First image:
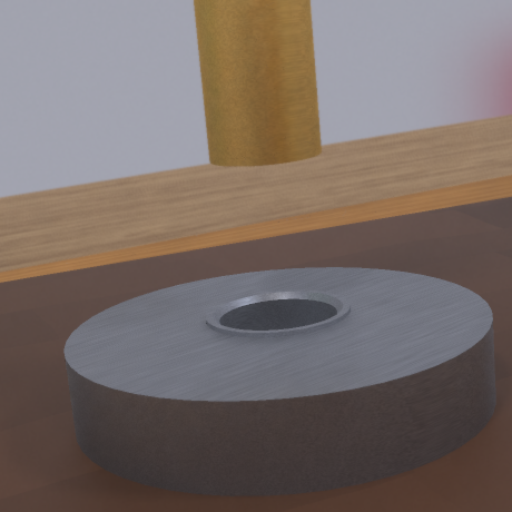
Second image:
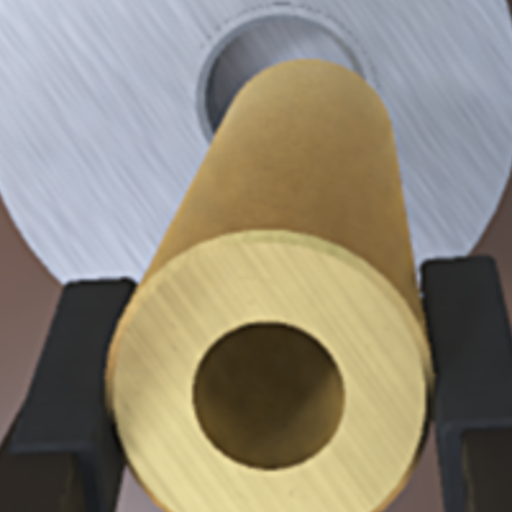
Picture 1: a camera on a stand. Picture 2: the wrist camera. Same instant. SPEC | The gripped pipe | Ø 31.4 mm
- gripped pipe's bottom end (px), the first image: x=265, y=156
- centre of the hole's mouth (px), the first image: x=277, y=309
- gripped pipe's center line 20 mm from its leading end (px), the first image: x=259, y=84
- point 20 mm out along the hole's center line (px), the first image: x=271, y=241
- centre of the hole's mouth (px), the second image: x=281, y=100
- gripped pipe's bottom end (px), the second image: x=307, y=144
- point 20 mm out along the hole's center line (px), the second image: x=276, y=117
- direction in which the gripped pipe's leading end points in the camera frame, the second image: [0.05, -0.07, 1.00]
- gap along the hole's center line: 0.0426 m
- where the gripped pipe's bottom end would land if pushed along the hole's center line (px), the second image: x=314, y=104
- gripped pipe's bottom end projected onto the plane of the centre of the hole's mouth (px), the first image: x=278, y=303
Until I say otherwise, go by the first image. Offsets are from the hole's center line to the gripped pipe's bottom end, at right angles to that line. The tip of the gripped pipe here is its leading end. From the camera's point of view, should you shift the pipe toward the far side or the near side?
The near side
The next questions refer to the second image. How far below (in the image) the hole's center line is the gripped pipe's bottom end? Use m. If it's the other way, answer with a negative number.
0.0007
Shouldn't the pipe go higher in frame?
Yes
